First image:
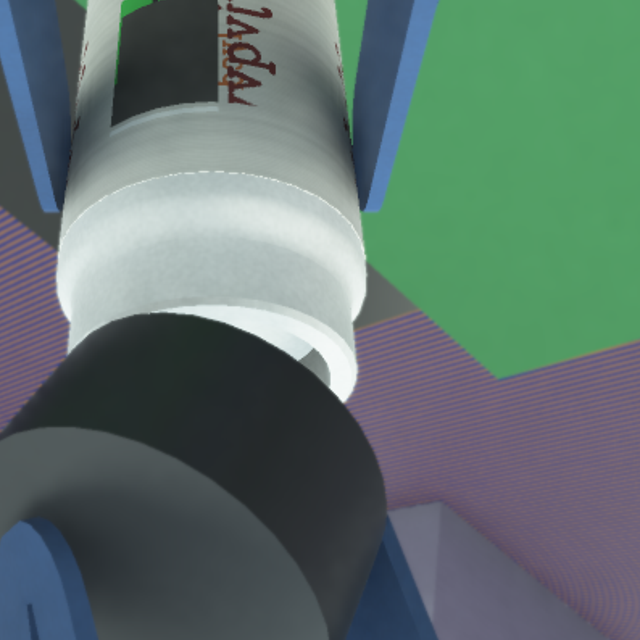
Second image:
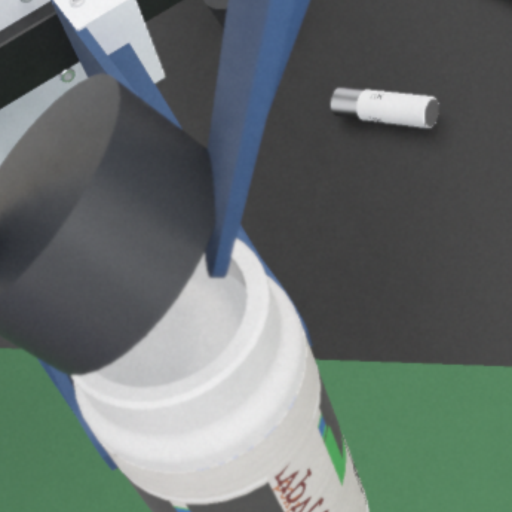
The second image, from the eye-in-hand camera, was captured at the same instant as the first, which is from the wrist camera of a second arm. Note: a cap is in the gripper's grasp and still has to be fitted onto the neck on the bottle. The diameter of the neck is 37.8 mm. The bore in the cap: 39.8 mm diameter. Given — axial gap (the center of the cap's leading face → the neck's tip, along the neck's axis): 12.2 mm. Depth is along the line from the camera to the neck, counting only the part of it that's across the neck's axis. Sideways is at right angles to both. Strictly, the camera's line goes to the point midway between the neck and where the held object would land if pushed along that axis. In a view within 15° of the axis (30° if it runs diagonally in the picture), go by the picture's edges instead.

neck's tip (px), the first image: [211, 383]
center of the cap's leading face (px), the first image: [211, 464]
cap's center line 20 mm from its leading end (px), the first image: [136, 589]
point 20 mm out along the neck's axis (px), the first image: [211, 534]
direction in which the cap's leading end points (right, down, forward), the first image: [0.39, -0.42, 0.82]
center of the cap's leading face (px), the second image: [130, 257]
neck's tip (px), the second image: [159, 308]
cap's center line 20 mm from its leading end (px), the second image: [34, 192]
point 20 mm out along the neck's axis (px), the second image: [119, 235]
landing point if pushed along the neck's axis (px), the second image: [154, 300]
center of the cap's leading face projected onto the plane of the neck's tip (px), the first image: [211, 375]

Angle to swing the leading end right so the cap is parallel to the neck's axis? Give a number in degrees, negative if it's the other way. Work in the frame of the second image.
-25

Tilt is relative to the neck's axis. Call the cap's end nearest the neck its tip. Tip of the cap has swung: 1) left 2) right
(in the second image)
2

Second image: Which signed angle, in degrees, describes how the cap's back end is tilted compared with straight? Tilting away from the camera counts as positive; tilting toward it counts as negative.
+19°

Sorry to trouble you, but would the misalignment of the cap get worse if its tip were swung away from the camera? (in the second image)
No

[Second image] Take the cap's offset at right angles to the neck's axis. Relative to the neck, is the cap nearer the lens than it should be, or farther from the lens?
Farther

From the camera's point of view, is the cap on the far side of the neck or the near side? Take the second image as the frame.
The far side
